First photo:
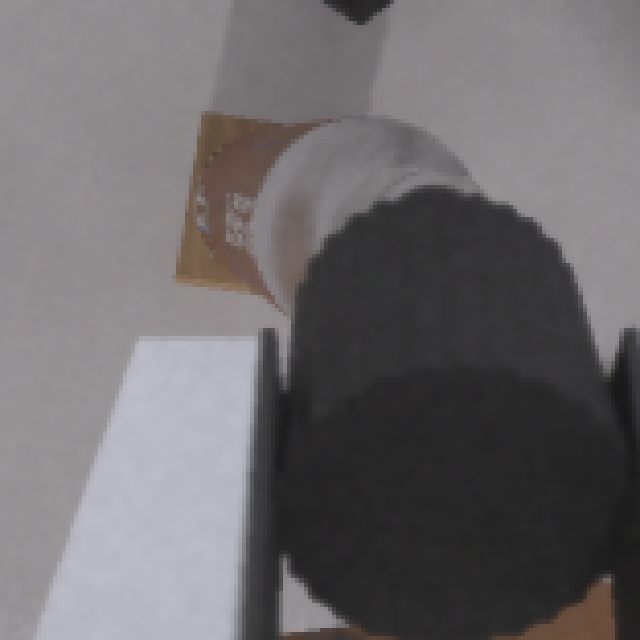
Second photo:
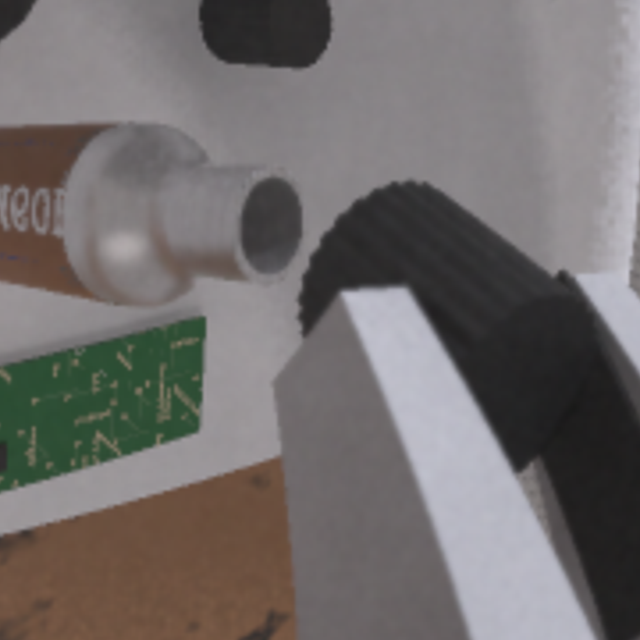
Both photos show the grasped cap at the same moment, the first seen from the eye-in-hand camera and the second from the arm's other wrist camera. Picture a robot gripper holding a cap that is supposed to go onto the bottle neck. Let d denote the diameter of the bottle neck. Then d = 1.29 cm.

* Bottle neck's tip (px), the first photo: (433, 248)
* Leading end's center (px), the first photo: (437, 321)
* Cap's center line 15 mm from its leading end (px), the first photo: (449, 456)
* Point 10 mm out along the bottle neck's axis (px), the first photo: (472, 258)
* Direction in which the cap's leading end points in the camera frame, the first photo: [0.00, -0.39, 0.92]
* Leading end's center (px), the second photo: (381, 275)
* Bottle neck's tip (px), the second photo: (272, 225)
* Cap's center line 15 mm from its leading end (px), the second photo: (475, 363)
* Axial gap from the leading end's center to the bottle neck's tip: 19.8 mm
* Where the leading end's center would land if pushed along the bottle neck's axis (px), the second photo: (236, 258)
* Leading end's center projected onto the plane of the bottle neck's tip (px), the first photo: (367, 289)
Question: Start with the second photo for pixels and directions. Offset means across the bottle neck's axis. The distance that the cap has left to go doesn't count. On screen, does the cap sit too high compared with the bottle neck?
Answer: No
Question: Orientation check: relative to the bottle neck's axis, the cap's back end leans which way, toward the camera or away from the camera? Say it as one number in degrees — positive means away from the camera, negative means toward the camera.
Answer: -11
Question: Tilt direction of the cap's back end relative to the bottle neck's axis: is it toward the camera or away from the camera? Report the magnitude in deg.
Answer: 11° toward
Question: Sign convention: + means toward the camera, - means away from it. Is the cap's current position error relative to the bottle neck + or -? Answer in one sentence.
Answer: The error is +.
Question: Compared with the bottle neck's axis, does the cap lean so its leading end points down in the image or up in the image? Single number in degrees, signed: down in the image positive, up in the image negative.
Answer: -24
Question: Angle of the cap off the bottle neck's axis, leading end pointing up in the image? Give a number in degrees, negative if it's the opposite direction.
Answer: 24
